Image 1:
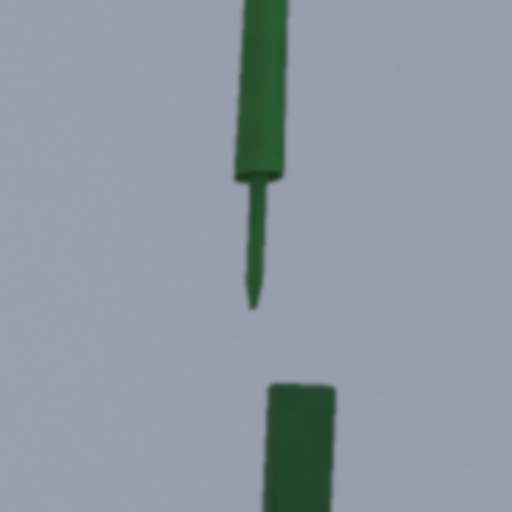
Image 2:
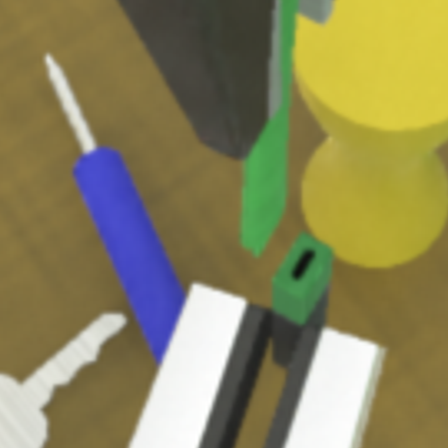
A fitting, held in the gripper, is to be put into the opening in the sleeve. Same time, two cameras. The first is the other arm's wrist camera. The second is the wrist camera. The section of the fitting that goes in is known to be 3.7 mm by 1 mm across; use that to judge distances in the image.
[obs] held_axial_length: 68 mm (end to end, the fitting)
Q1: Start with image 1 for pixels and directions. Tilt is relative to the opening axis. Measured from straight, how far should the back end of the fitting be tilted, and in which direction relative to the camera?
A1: 2°, toward the camera

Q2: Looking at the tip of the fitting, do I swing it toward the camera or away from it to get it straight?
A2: Away

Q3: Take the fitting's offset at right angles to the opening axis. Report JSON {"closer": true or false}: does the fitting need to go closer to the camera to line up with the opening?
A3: {"closer": false}

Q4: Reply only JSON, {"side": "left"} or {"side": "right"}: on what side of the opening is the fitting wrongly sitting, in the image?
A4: {"side": "left"}
